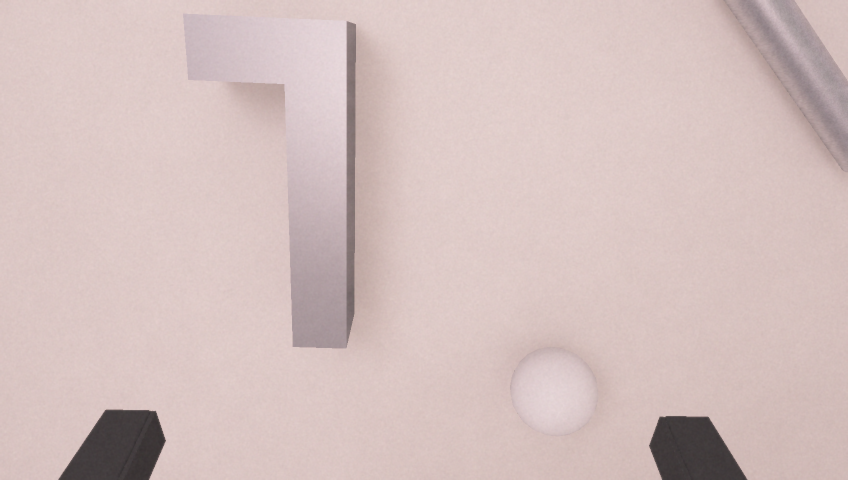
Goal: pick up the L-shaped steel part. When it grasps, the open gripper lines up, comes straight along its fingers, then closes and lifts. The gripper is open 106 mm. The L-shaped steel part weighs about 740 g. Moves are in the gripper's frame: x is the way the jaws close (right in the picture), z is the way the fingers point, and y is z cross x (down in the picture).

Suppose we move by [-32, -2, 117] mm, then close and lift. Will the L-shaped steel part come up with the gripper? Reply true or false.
true

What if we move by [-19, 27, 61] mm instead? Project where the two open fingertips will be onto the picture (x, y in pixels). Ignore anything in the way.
[188, 326] and [514, 330]

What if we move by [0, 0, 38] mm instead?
[212, 310] and [607, 316]

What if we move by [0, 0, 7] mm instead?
[173, 398] and [642, 404]

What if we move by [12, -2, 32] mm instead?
[250, 318] and [659, 324]

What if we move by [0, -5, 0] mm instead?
[156, 410] and [659, 416]

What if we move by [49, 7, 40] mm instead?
[398, 328] and [774, 333]
